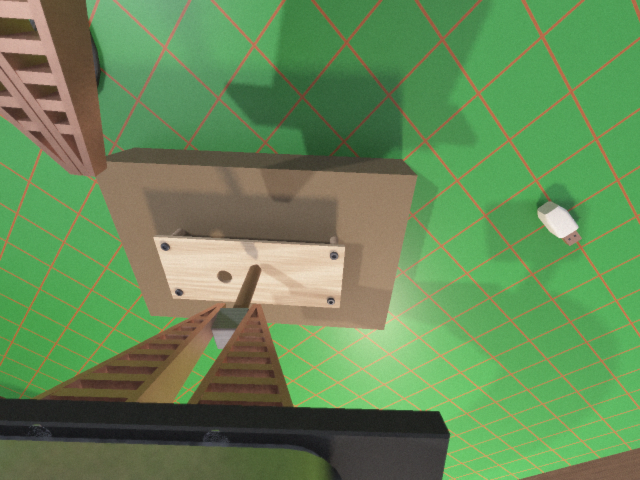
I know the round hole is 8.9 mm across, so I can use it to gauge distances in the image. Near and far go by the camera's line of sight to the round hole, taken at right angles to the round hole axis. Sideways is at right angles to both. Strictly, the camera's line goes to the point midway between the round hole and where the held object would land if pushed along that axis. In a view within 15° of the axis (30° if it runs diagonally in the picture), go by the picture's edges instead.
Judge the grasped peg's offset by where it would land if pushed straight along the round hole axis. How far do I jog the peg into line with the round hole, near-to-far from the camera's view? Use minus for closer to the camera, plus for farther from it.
+19.7 mm

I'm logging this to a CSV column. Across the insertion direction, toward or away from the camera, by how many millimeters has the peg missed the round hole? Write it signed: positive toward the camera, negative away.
19.7

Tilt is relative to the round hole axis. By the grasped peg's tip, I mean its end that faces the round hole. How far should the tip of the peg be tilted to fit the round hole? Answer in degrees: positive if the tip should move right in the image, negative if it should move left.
+2°

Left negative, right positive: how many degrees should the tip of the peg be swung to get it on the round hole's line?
2°

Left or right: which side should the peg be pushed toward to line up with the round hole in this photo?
left
